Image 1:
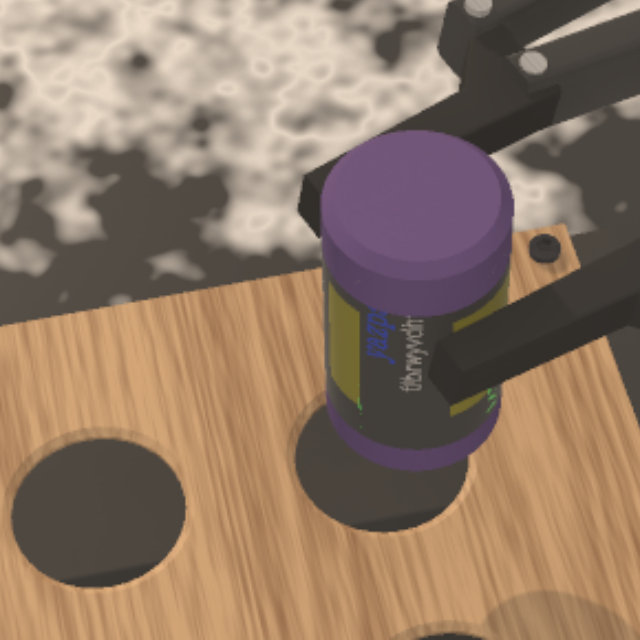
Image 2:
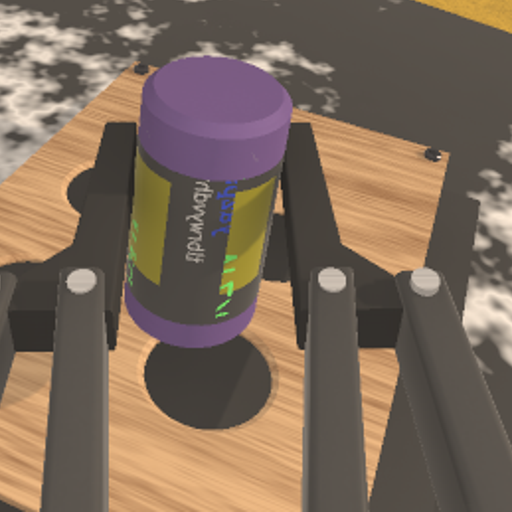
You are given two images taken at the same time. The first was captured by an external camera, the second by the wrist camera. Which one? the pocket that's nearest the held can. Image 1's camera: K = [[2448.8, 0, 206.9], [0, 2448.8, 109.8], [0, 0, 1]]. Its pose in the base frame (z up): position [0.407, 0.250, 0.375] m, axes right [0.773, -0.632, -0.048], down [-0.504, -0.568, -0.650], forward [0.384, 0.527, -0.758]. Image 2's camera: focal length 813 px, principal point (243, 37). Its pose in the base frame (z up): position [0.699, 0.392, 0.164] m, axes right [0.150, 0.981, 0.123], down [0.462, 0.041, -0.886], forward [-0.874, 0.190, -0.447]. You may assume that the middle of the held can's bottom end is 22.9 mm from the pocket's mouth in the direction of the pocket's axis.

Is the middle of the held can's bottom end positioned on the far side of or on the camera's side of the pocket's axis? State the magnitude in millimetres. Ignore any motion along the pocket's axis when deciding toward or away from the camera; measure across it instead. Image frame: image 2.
2.2 mm to the camera's side

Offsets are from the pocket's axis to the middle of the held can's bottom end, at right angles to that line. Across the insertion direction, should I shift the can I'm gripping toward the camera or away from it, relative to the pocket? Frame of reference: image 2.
I should shift it away from the camera.

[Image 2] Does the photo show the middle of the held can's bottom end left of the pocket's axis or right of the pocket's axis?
left
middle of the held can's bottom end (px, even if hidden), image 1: (413, 403)
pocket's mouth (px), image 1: (381, 454)
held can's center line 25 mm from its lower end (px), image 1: (414, 315)
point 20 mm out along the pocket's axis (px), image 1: (382, 390)
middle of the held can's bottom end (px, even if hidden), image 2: (189, 302)
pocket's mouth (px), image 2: (208, 370)
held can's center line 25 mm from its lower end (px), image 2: (201, 213)
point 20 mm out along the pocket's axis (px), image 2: (218, 308)
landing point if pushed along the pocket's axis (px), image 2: (180, 374)
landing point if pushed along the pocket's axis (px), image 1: (411, 476)
